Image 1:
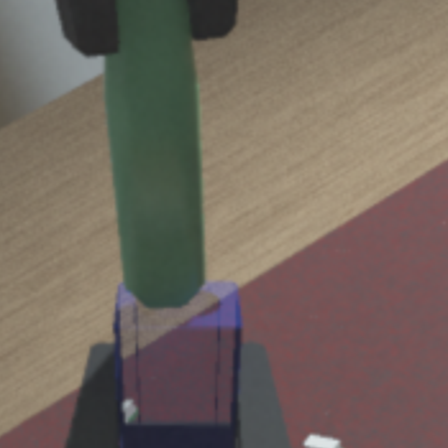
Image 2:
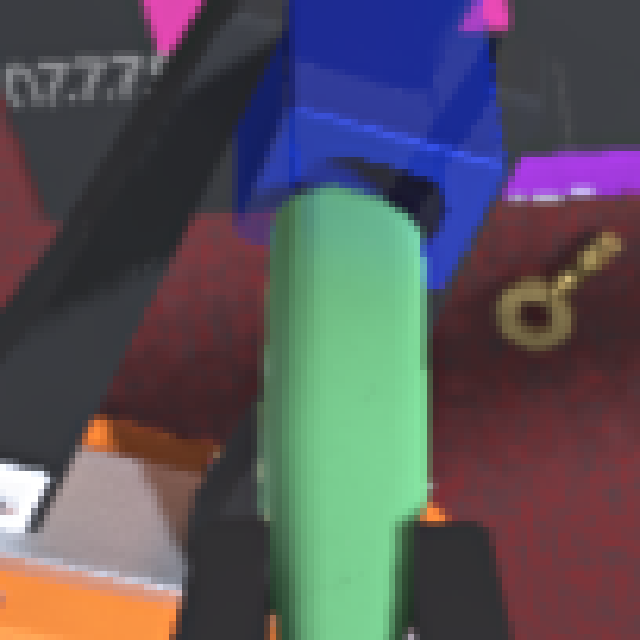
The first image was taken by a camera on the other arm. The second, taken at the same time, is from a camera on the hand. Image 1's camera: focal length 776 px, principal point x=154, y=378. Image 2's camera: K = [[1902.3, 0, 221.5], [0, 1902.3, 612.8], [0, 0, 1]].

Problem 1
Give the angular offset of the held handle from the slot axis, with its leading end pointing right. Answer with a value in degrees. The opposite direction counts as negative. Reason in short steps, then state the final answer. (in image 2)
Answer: Leading end at x=346, y=212
50 mm back along its center line: x=341, y=589
If it were straight, that would be at x=369, y=601
The difference has a component of 26.2 px left
At about 12.15 px/mm, that's 26.2 / 12.15 = 2.2 mm
Its back end leans asin(2.2 / 50) = 3° that way, so its leading end points right
=> 3
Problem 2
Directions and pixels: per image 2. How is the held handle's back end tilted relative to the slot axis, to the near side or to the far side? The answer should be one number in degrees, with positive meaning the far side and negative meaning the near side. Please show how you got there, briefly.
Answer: If it were straight, the held handle would be seen about 39° from end-on
It's seen about 37° from end-on
Its back end leans 39 - 37 = 2° to the near side, so its leading end points to the far side
=> -2
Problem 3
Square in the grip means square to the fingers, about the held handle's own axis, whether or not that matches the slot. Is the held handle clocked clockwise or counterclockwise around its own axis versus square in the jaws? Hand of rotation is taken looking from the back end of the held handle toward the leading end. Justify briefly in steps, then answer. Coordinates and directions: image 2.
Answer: Across its leading end, its midline runs from x=304, y=200 to x=389, y=223
Square in the fingers, that would run from x=302, y=212 to x=391, y=212
So it's rolled about 18° clockwise
=> clockwise
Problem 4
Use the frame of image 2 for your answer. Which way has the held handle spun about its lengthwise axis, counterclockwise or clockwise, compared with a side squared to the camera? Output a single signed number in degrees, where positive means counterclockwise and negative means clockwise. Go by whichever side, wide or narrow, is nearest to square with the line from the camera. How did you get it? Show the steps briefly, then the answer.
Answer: Across its leading end, its midline runs from x=304, y=200 to x=389, y=223
Square to the camera, that would run from x=302, y=212 to x=391, y=212
So it's rolled about 18° clockwise
=> -18
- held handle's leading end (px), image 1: x=166, y=301
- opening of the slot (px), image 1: x=177, y=302
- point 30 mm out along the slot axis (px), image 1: x=177, y=142
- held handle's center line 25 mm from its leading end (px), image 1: x=157, y=169
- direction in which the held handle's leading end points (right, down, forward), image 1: [0.07, 0.82, 0.57]
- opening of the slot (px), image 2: x=369, y=204
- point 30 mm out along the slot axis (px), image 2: x=383, y=419
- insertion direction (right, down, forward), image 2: [0.00, -0.78, 0.63]
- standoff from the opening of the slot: 0.9 mm
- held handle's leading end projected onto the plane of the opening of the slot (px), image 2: x=346, y=206
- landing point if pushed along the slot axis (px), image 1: x=166, y=305
